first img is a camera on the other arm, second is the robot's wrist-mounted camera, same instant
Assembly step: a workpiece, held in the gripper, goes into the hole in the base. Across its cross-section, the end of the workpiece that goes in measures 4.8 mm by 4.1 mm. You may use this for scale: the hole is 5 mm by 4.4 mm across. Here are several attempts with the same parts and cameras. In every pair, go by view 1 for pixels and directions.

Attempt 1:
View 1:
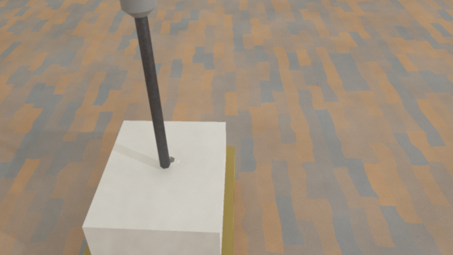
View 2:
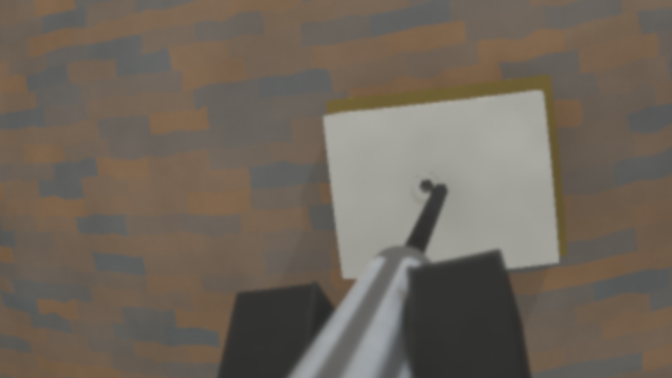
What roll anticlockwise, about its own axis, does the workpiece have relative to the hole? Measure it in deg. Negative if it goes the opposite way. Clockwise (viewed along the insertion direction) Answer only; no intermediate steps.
-13
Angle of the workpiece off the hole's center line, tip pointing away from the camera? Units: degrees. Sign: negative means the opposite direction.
0
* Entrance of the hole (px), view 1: x=169, y=159
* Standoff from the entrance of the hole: 0 mm

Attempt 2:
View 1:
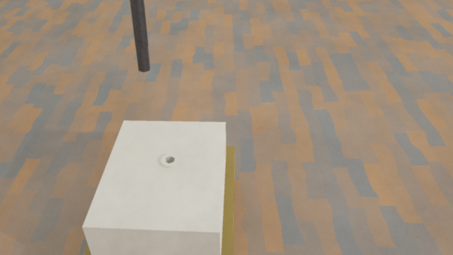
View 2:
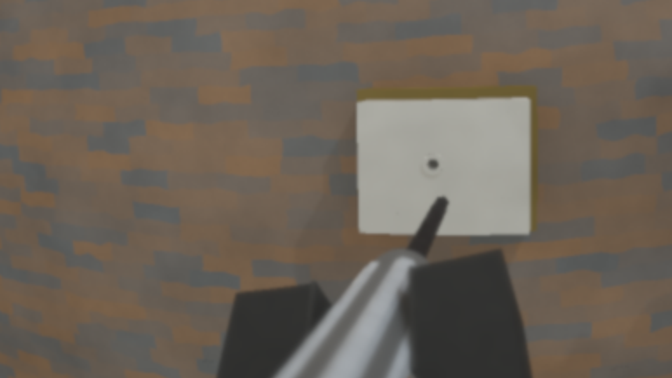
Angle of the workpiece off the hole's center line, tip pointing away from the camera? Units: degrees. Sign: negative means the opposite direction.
-1
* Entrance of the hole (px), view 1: x=169, y=159
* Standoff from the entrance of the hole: 53 mm
